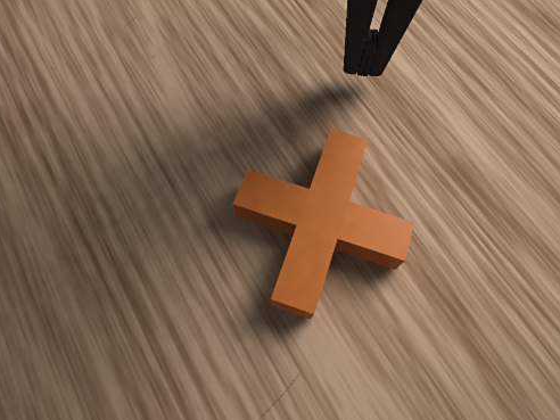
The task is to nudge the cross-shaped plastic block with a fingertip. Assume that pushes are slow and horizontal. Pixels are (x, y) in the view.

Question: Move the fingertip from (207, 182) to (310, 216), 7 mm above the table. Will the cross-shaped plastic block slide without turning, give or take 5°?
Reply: Yes
